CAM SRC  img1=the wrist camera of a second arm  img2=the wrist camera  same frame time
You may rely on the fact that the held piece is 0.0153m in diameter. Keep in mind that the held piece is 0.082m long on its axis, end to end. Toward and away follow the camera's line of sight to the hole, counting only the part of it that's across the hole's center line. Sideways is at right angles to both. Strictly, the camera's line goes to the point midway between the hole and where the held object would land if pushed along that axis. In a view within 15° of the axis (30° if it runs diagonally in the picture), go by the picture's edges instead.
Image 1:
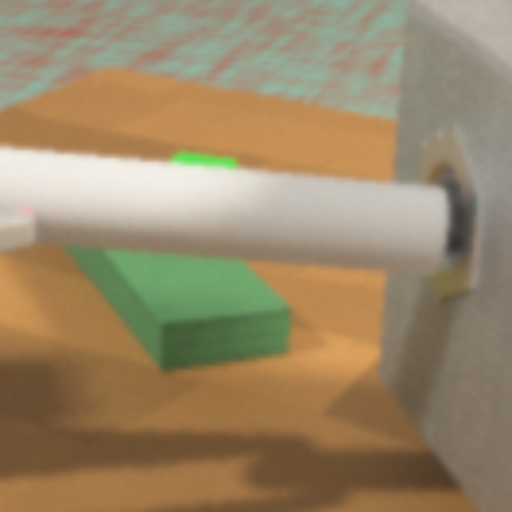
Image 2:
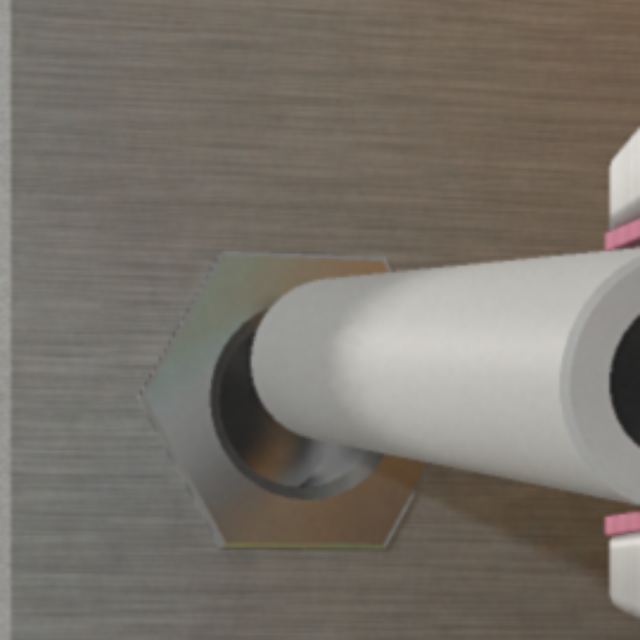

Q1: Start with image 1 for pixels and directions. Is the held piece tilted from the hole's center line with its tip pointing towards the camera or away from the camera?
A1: towards
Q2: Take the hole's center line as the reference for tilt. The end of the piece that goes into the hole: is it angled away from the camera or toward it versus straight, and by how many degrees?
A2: Toward the camera, 7°
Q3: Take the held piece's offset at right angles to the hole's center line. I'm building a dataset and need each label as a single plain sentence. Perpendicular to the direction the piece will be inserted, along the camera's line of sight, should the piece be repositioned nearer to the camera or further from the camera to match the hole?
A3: It should be repositioned further from the camera.
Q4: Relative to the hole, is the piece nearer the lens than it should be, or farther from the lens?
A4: Nearer
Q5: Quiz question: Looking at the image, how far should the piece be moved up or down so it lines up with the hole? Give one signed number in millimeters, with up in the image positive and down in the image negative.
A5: +3 mm
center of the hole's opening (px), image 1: (444, 215)
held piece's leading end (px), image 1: (436, 232)
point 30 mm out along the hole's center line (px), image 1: (279, 226)
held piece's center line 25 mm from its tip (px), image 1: (294, 219)
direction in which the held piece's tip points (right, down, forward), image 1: [0.99, 0.06, 0.14]
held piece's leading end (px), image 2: (330, 359)
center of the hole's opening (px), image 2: (305, 400)
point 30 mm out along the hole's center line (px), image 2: (427, 352)
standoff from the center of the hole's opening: 3 mm
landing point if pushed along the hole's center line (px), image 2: (320, 364)
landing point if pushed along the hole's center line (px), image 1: (450, 231)
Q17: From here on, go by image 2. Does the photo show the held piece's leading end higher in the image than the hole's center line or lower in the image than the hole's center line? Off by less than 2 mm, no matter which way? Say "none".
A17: higher
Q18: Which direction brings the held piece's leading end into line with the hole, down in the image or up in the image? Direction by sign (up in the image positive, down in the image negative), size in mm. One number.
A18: -3
